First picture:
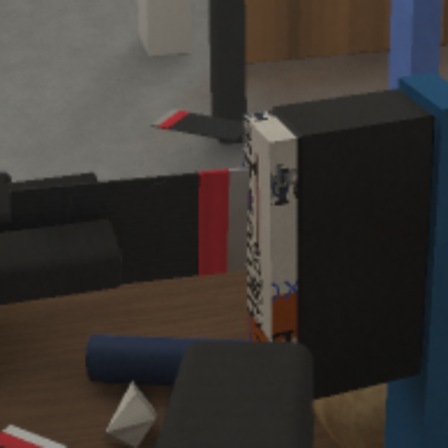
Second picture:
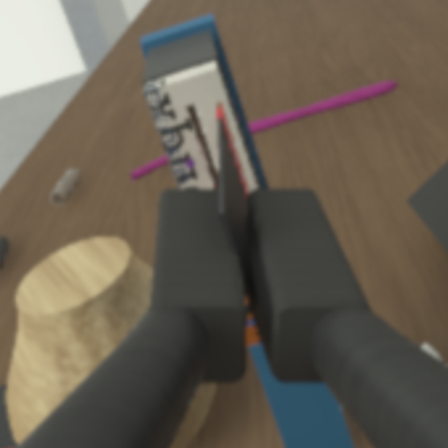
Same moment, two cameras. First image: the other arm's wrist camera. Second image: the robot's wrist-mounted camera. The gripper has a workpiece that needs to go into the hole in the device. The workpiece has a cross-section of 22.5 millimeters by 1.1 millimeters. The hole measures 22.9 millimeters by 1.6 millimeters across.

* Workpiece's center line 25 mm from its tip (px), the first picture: (122, 233)
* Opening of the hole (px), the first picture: (257, 206)
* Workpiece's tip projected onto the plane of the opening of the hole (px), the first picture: (267, 216)
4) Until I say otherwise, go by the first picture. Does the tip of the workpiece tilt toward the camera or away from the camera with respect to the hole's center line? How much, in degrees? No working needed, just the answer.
Toward, 1 deg
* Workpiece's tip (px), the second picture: (236, 155)
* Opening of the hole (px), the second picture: (208, 157)
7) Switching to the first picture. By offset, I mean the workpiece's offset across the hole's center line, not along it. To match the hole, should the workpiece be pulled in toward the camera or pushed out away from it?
Pushed out
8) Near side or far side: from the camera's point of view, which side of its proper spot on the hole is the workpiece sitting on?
Near side
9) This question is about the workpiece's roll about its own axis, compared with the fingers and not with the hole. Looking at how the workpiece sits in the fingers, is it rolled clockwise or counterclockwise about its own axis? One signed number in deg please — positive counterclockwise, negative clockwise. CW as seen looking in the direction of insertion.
18
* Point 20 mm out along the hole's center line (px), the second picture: (213, 204)
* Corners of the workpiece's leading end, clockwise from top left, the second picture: (216, 102), (221, 101), (254, 205), (249, 207)
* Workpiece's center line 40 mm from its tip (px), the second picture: (245, 267)
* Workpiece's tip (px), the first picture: (246, 219)
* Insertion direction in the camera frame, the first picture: [0.91, -0.13, 0.38]
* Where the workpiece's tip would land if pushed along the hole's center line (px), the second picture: (234, 146)
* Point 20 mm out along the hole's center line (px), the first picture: (162, 223)
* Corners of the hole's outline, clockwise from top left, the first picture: (255, 153), (258, 156), (259, 257), (257, 254)
